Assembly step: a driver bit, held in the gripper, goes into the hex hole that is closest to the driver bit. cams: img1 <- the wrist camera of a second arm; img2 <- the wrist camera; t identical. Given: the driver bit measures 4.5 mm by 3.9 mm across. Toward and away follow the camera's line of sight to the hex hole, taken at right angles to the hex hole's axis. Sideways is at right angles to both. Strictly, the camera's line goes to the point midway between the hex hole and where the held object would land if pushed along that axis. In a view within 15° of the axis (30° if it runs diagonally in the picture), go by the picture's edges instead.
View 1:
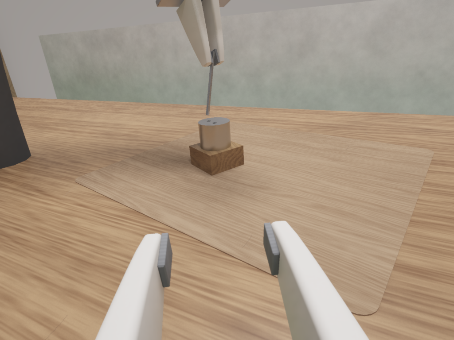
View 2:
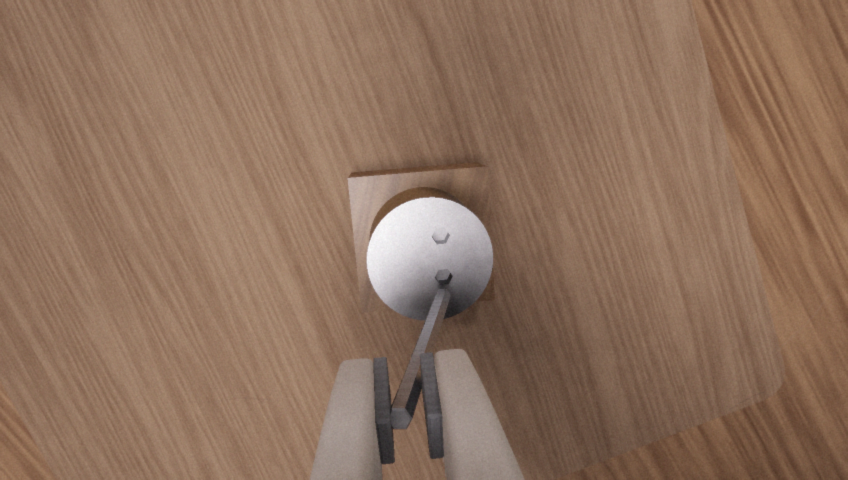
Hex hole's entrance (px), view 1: (208, 121)
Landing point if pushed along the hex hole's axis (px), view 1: (207, 120)
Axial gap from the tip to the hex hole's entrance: 6.2 mm
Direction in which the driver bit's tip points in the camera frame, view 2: [0.14, -0.21, 0.97]
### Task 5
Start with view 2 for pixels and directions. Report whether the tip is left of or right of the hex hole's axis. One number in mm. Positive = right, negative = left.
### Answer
-2.1
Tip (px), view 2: (442, 295)
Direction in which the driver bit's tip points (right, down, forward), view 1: [-0.11, 0.95, 0.29]
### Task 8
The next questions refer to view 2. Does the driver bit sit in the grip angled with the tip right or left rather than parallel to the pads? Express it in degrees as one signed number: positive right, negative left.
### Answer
12
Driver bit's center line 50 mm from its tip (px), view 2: (416, 369)
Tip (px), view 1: (207, 115)
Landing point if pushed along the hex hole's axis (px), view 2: (440, 289)
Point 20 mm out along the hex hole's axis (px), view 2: (451, 296)
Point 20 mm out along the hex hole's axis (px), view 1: (207, 103)
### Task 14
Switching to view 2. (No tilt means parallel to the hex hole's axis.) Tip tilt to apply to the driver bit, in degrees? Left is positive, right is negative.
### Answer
+11°
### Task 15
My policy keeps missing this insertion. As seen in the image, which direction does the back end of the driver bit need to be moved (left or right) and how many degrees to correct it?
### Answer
Right, 11 degrees
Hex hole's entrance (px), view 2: (443, 276)
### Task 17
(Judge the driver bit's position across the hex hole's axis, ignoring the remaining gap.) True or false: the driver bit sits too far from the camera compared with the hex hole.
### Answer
True
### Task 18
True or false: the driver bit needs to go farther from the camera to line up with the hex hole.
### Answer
False
